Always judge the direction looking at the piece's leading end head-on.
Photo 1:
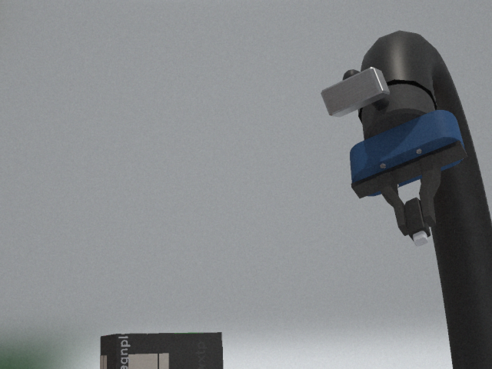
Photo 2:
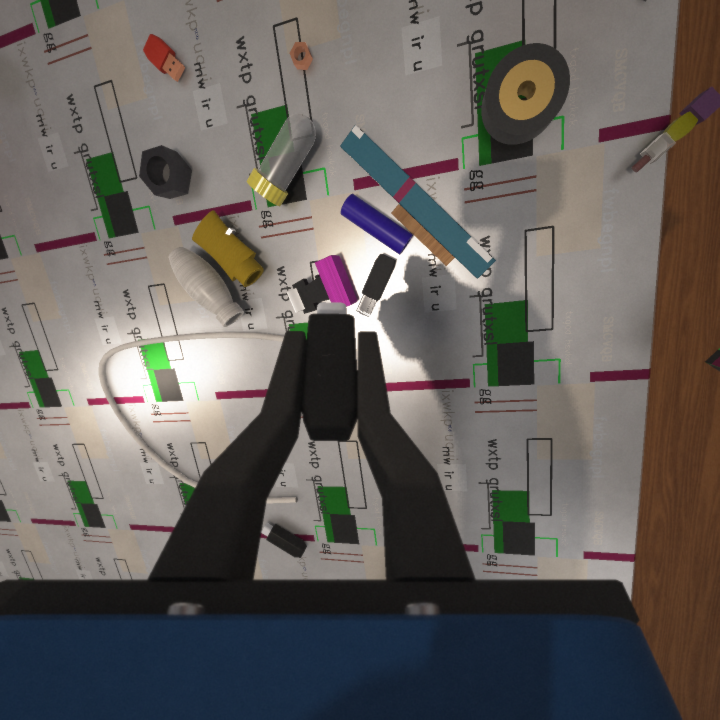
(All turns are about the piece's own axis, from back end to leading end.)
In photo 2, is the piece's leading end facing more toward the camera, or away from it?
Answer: away
